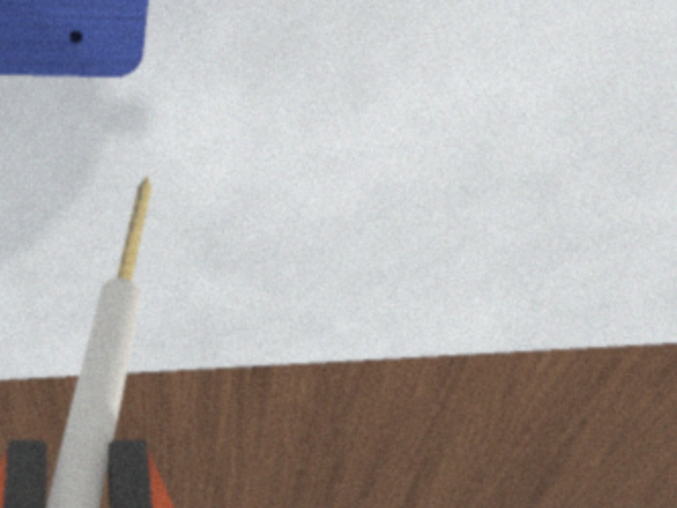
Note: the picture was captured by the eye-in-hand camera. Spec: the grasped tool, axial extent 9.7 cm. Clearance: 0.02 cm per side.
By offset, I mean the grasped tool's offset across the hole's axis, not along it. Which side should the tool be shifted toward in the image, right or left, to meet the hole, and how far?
Left, 16.1 mm

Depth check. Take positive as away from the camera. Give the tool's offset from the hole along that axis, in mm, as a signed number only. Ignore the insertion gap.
+5.9

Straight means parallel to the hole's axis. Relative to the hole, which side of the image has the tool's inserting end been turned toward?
Right

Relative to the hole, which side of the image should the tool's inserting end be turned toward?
Left

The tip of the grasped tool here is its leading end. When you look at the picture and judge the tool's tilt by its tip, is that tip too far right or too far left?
The tip is too far right.
